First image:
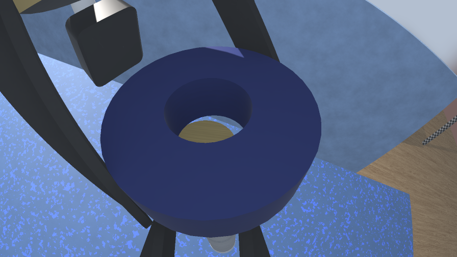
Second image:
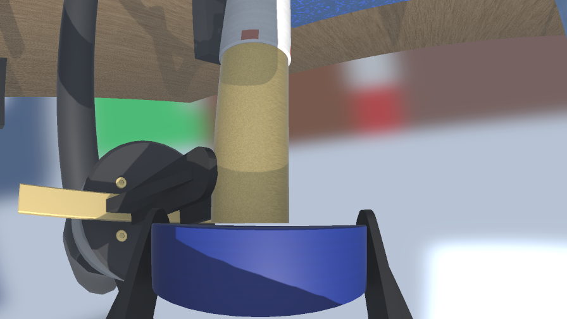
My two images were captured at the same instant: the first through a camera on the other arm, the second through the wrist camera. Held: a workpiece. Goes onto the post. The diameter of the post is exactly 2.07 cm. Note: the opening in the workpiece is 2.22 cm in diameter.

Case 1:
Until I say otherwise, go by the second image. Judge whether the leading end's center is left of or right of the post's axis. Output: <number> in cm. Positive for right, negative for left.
0.2

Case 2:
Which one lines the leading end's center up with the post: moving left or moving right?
left

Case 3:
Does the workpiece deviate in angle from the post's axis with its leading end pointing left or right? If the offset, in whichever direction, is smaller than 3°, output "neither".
neither

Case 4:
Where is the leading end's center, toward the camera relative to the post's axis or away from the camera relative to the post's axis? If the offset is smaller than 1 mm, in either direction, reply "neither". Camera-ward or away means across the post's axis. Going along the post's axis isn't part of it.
away

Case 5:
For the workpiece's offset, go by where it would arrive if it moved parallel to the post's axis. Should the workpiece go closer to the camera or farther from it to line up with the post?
Closer

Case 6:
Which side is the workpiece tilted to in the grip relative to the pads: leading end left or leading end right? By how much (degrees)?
0°
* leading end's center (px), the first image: (212, 143)
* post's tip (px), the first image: (203, 146)
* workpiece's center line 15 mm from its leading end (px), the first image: (207, 108)
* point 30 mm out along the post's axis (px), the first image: (189, 64)
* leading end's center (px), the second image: (259, 226)
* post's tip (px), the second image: (250, 222)
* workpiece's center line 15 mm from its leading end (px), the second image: (259, 281)
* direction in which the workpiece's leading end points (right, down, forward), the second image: [-0.01, -0.98, 0.21]
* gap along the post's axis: 0.1 cm
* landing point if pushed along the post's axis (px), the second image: (259, 223)
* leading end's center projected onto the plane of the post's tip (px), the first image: (212, 144)
